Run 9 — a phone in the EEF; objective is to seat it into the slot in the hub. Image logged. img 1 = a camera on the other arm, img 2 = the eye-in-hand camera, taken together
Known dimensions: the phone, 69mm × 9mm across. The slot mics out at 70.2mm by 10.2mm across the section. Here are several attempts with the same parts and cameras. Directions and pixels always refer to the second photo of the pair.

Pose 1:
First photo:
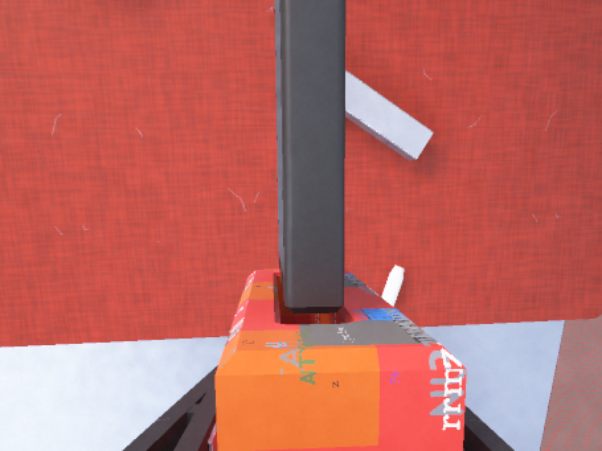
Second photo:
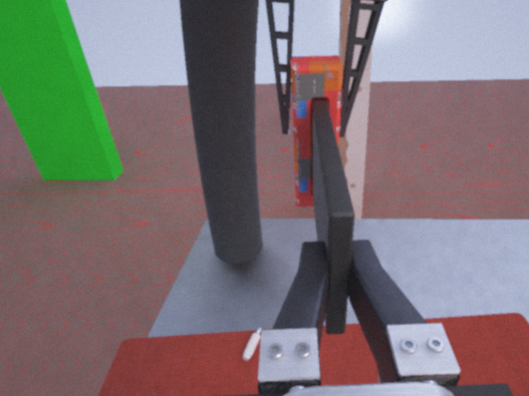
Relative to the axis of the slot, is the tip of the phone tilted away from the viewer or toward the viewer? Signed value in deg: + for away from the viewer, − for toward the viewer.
0
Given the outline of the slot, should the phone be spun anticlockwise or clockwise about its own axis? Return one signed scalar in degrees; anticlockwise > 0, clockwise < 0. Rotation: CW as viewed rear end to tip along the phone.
0
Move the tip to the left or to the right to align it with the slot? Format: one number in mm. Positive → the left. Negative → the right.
0.0
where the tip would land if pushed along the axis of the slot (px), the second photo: (319, 151)
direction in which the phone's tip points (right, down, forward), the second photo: [-0.04, -0.60, 0.80]

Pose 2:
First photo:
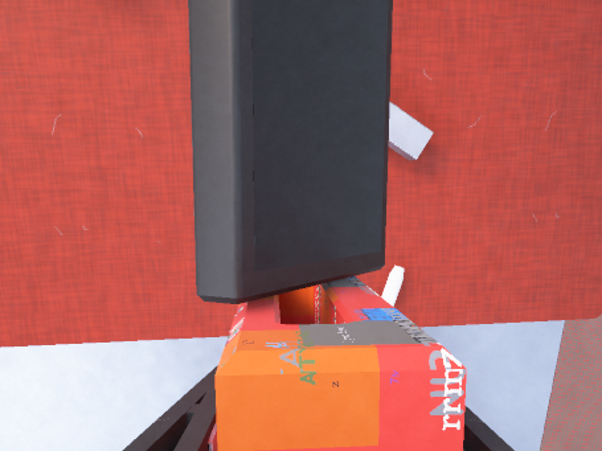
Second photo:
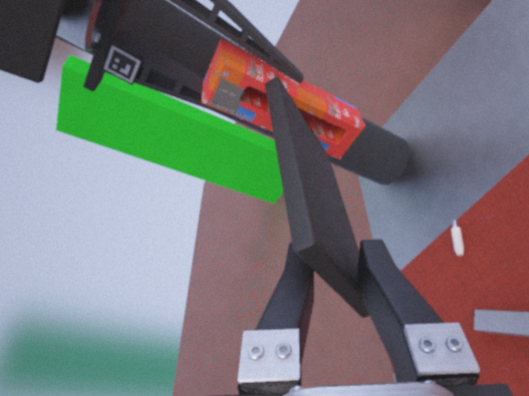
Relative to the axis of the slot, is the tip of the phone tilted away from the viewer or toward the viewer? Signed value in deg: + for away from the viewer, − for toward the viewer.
-1
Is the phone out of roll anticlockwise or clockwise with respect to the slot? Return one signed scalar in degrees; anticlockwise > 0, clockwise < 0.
-31
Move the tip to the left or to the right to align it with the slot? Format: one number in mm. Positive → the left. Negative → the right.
0.9
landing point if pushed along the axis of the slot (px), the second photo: (299, 122)
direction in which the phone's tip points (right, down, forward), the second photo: [-0.16, -0.74, 0.65]

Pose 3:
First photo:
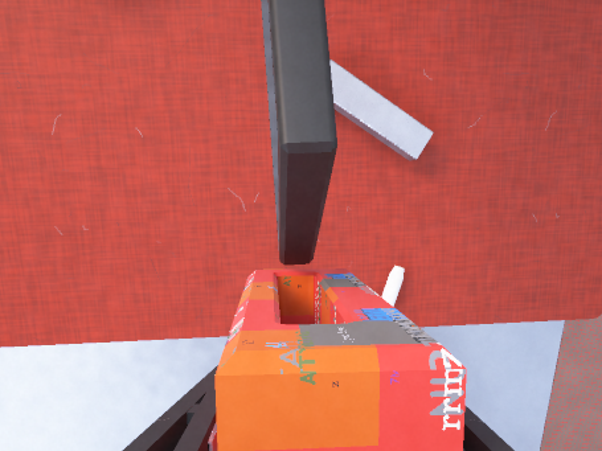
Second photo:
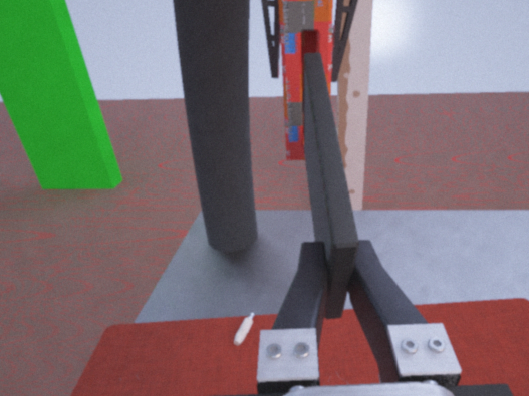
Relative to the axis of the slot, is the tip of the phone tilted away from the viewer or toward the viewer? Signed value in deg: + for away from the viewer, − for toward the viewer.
-20
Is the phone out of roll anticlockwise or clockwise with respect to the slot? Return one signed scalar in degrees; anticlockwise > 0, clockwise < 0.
0
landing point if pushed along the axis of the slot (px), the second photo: (310, 100)
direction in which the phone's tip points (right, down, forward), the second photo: [-0.09, -0.82, 0.57]
